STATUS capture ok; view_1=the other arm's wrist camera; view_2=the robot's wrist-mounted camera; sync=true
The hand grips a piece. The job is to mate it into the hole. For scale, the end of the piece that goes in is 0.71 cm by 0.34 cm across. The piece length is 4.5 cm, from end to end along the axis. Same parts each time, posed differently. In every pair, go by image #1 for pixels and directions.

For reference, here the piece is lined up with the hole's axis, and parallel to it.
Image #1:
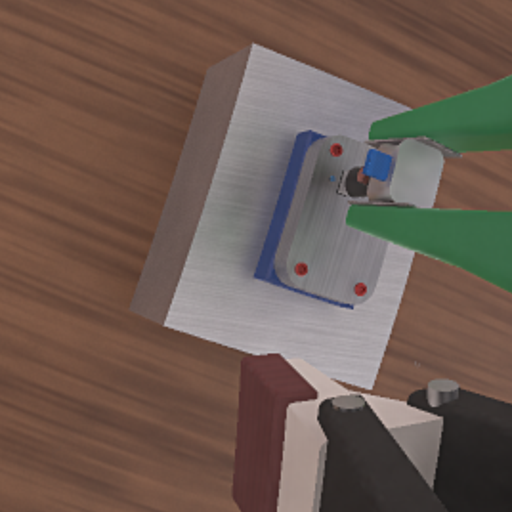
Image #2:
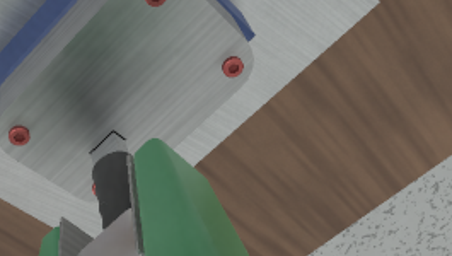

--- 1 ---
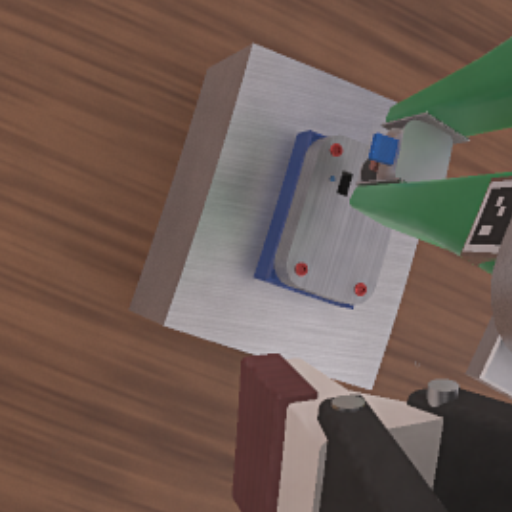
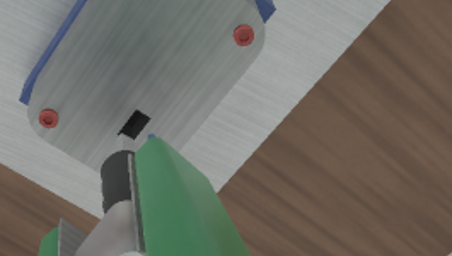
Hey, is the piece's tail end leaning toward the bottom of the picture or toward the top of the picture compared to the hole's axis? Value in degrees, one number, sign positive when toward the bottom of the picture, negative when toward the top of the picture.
-4
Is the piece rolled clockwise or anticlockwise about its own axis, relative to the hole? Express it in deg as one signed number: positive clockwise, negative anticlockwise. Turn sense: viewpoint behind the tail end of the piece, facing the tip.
-1
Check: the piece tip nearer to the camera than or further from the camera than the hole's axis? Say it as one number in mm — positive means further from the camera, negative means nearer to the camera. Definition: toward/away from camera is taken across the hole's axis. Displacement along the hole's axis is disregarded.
3
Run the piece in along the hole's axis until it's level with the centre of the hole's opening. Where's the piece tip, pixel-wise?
(352, 177)

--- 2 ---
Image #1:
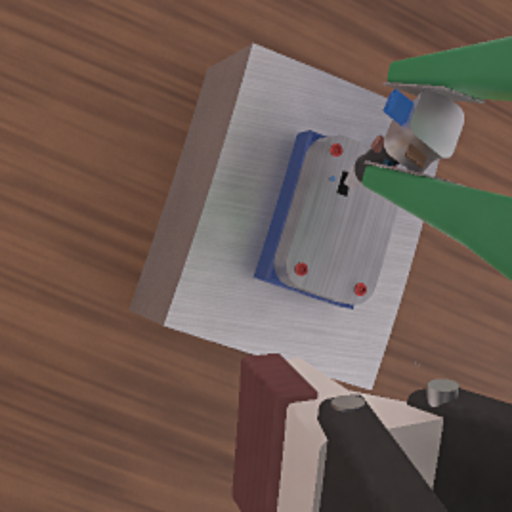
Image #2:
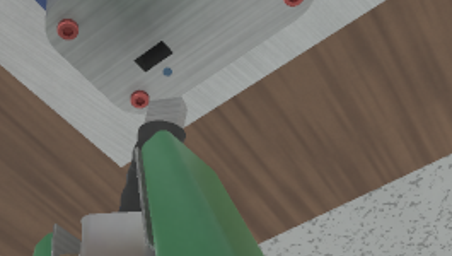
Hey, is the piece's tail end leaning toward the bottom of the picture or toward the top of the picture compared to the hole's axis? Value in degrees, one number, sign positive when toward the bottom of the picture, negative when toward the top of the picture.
-16
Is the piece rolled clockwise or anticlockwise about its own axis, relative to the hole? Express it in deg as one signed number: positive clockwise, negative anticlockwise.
17
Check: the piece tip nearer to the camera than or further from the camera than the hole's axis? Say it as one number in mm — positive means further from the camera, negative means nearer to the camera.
-4
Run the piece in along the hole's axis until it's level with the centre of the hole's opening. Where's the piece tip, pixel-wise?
(334, 179)
